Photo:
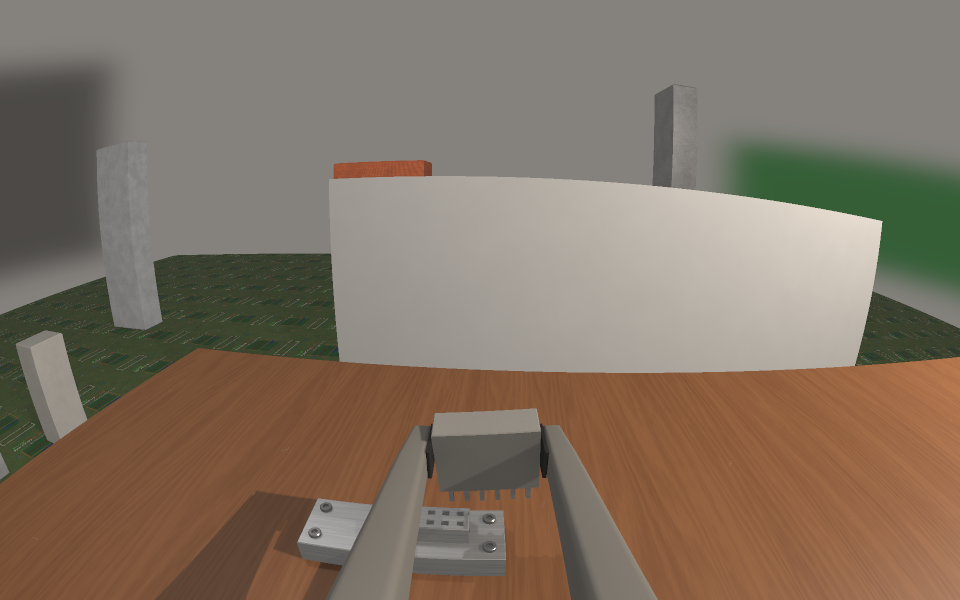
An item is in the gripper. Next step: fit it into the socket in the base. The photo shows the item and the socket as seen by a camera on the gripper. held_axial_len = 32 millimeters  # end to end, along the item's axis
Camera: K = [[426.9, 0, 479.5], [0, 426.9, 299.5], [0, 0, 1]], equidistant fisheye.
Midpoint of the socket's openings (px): [423, 516]
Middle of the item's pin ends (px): [489, 493]
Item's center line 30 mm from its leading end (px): [485, 426]
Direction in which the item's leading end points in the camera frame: [0.05, 0.92, 0.38]
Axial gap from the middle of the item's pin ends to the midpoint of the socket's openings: 11 mm
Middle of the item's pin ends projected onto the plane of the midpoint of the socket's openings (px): [489, 514]
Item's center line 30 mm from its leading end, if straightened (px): [492, 419]
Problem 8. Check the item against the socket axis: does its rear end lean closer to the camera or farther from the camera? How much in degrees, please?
Closer, 7°
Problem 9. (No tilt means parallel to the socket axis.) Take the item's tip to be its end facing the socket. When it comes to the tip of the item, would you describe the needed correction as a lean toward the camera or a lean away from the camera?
Toward
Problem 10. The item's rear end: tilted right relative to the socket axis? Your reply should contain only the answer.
No
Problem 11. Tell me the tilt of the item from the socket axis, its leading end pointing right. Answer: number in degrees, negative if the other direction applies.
4
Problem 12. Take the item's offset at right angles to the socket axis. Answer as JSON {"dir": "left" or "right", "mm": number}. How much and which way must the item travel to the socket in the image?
{"dir": "left", "mm": 23}
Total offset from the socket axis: 23 mm
